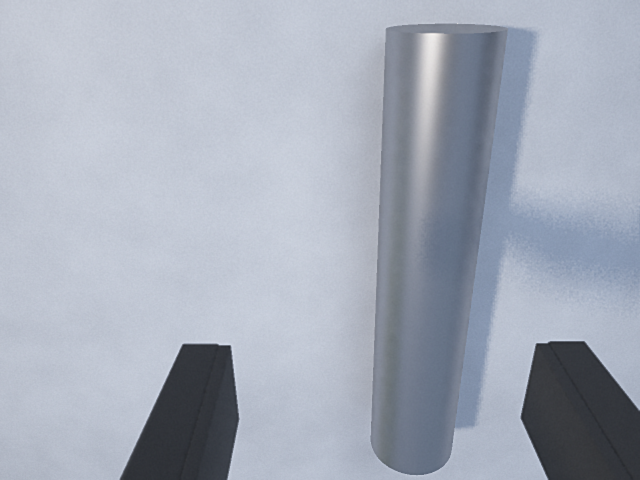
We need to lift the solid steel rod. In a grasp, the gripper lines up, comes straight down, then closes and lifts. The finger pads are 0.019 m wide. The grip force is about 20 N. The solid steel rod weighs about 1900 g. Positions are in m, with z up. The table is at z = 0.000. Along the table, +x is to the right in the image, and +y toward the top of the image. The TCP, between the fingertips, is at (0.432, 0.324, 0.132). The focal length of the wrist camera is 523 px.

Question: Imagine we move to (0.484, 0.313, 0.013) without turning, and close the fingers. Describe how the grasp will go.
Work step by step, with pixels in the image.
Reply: Open fingertips: (411, 203) and (550, 201)
Their height above the table: 0.013 m
Way in: a finger hits the solid steel rod at (422, 207).
Answer: A finger hits the solid steel rod on the way in.

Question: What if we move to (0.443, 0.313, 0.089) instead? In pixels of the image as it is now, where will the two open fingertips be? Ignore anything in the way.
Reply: (302, 306) and (505, 304)

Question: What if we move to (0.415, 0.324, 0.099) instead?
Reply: (190, 290) and (414, 288)

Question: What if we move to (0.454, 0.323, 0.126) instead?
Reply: (348, 364) and (624, 363)

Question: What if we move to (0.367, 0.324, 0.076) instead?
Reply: (43, 248) and (235, 246)

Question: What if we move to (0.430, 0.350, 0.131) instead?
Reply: (215, 264) and (538, 261)

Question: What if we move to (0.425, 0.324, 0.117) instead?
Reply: (214, 334) and (470, 332)
